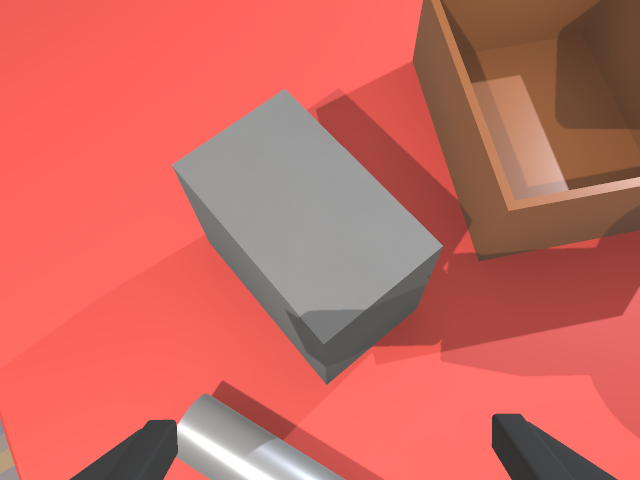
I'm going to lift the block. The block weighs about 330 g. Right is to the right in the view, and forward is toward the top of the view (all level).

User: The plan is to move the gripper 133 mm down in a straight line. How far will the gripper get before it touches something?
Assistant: About 106 mm
